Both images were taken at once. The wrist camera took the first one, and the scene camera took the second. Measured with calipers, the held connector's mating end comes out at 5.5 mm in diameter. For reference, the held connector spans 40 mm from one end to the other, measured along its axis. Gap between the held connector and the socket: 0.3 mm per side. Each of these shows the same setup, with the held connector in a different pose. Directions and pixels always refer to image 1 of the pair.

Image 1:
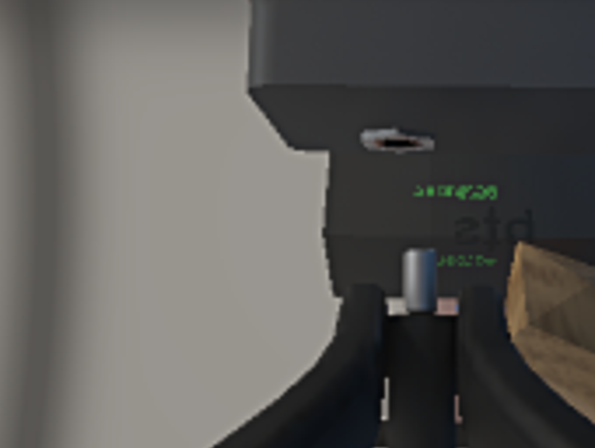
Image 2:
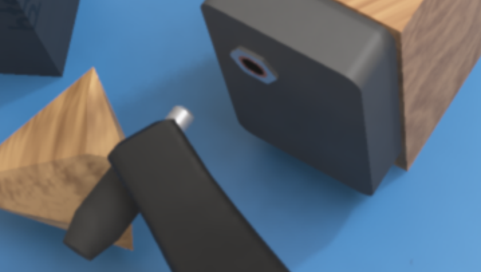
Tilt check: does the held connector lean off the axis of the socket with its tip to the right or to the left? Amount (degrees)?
left, 0.7 degrees
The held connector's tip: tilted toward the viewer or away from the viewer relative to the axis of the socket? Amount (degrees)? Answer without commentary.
toward, 1.3 degrees
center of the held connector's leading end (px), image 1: (421, 248)
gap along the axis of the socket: 16.0 mm

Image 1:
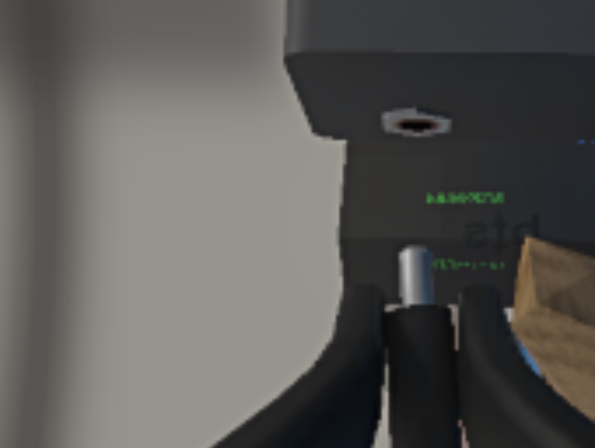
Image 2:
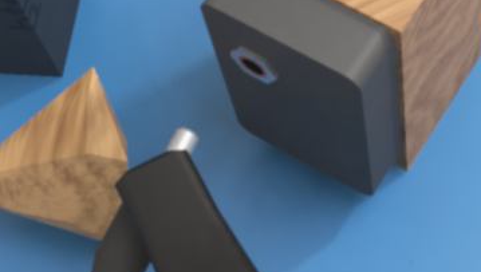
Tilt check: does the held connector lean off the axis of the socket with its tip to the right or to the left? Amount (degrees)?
left, 3.7 degrees
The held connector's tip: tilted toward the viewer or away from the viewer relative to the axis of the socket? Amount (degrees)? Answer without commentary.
away, 7.7 degrees
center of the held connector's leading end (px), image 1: (415, 249)
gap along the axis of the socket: 21.2 mm

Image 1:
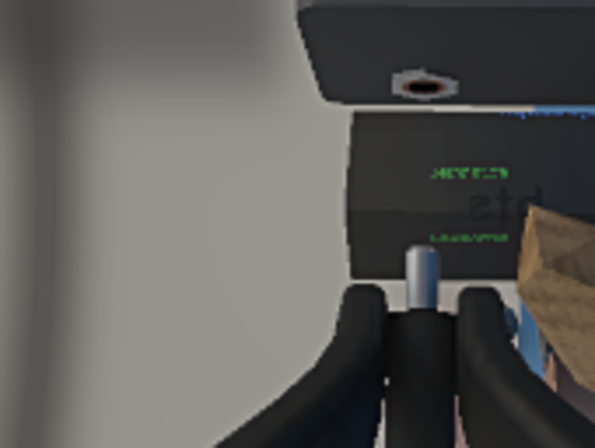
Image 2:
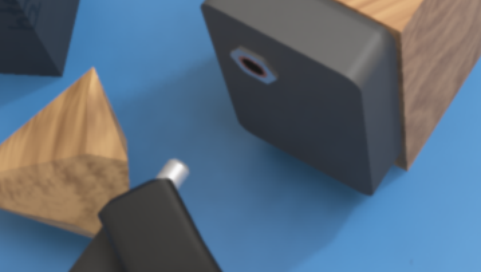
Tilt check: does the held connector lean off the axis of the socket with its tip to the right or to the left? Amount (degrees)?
0.0 degrees
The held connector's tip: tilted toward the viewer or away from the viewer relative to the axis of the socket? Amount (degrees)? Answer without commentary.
0.0 degrees
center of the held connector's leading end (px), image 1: (422, 248)
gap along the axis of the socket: 28.7 mm

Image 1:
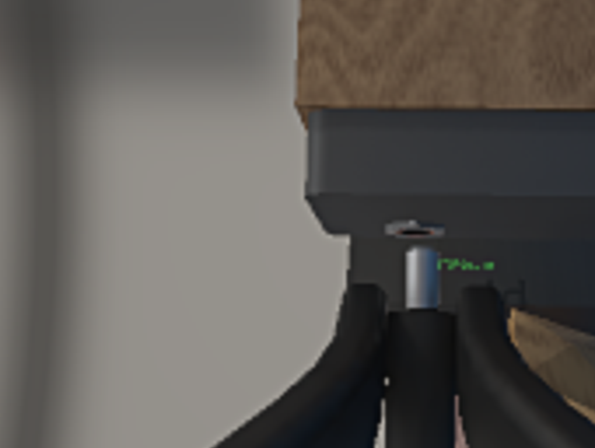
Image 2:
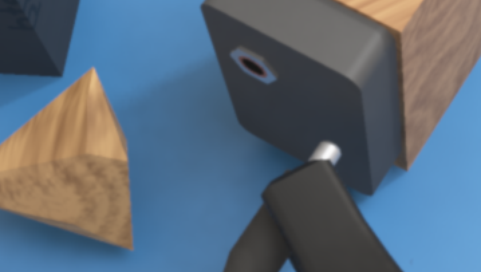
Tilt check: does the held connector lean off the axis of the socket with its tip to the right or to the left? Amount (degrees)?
0.0 degrees
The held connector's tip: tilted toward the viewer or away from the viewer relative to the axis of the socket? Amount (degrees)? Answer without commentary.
0.0 degrees
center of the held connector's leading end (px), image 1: (422, 248)
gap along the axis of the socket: 7.6 mm
